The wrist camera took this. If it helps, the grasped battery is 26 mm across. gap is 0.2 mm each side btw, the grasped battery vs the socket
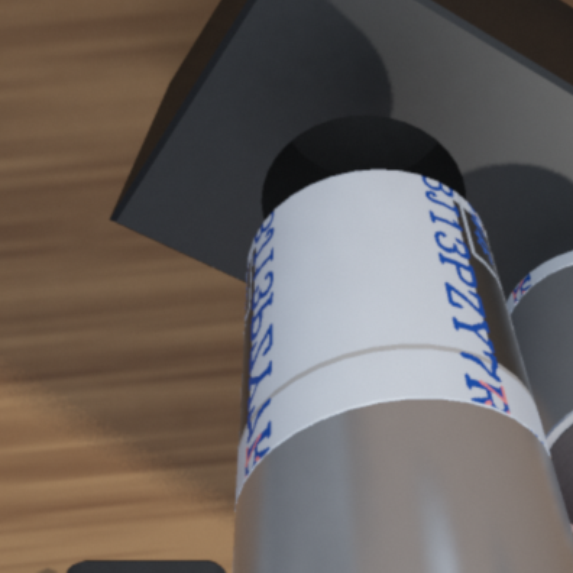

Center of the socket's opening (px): (364, 204)
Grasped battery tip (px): (369, 263)
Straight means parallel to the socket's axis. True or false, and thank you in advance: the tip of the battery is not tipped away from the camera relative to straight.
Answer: True
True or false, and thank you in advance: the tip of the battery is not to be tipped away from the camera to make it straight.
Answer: False
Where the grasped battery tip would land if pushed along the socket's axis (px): (369, 169)
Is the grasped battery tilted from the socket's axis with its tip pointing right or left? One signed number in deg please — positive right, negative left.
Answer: -5
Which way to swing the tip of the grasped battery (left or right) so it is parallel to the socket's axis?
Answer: Right
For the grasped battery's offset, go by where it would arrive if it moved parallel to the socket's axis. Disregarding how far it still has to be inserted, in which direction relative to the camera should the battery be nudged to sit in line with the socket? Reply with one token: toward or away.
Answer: away
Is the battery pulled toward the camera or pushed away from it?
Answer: pulled
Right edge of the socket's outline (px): (465, 203)
